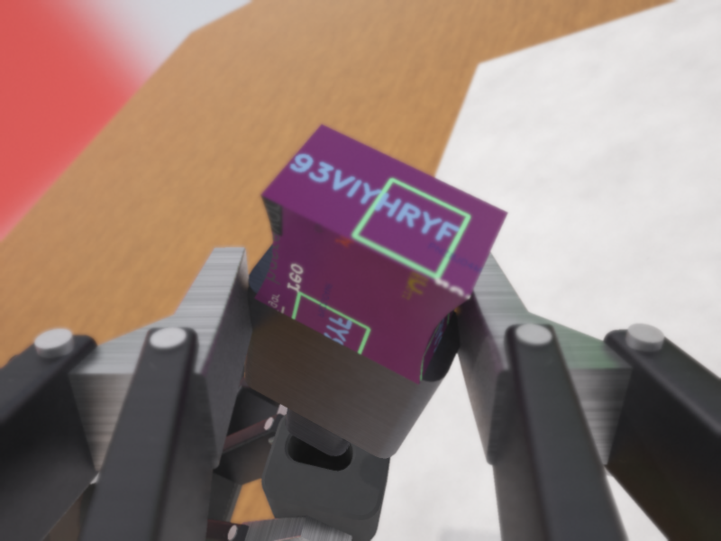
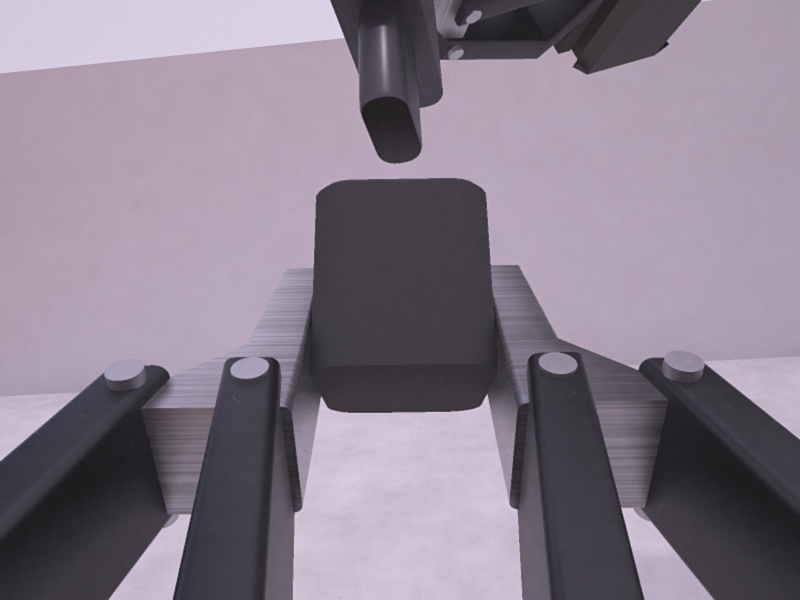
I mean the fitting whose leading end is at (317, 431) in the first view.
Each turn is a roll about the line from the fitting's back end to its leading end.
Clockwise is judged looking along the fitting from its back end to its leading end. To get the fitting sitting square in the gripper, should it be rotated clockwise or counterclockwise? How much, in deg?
27° counterclockwise
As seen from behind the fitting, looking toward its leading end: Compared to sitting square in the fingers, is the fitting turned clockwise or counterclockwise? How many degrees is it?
27° clockwise
